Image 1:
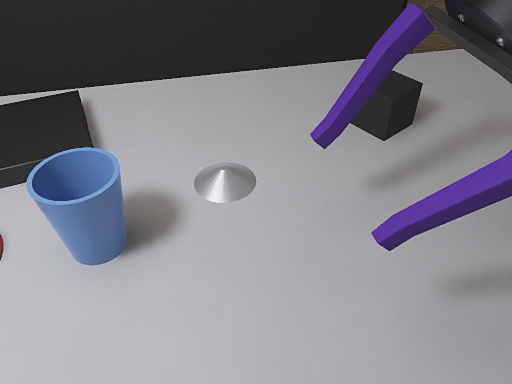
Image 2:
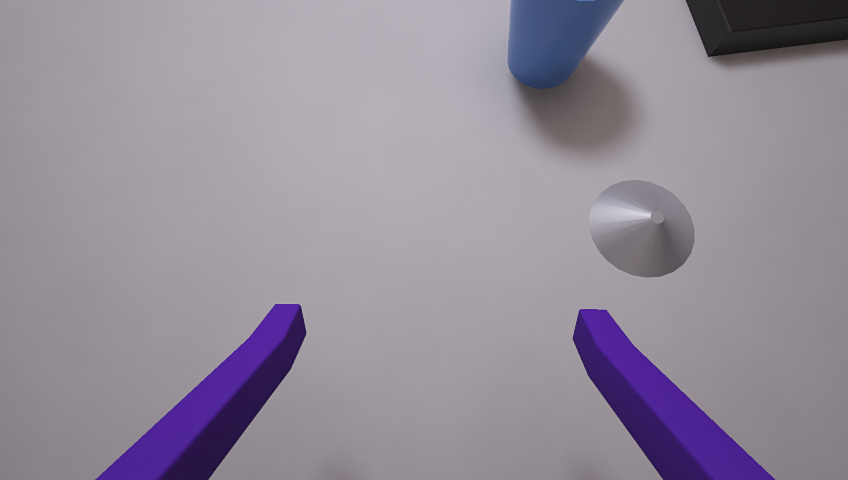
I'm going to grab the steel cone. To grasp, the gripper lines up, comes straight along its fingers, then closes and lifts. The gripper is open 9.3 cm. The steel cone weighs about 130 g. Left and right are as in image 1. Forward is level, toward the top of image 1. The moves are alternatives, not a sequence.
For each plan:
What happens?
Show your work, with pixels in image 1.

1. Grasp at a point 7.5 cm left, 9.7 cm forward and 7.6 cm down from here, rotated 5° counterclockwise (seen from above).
Open fingertips: [224, 151] and [255, 212]
Their height above the table: 0.0 cm
Way in: a finger hits the table at [269, 216].
Answer: A finger hits the table on the way in.

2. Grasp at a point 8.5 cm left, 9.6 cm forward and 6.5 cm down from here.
Open fingertips: [217, 142] and [238, 204]
Their height above the table: 1.1 cm
Way in: clear.
The fingers overlap it by 0.6 cm from their tips.
They meet a corner or a slope.
That's too steep for friction to hold.
Answer: It slips out of the fingers as they lift.
